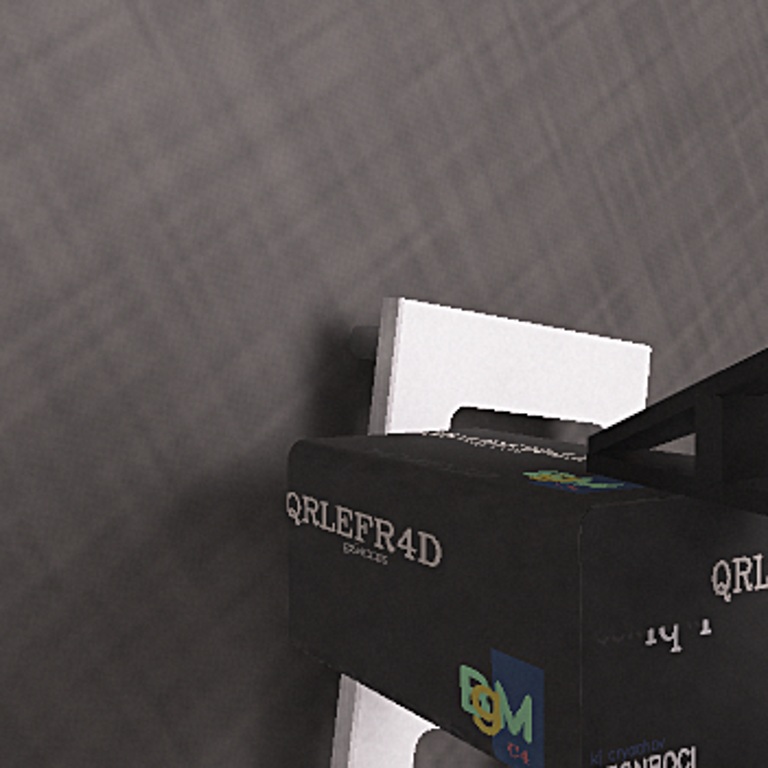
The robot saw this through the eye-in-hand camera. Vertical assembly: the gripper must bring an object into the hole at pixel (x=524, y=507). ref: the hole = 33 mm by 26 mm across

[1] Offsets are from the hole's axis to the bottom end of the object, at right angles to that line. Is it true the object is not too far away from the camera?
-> Yes
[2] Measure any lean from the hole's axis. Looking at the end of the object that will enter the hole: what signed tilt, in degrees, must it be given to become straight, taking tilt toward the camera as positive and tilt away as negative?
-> 3.6°
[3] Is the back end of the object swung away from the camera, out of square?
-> No
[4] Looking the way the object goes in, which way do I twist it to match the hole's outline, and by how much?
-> Clockwise, 8.0°
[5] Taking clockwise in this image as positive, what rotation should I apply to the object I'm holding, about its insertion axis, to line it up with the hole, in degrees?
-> +8.0°
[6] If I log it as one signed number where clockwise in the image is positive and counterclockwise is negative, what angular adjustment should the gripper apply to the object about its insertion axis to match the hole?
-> 8.0°
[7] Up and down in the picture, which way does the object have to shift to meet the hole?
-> Up
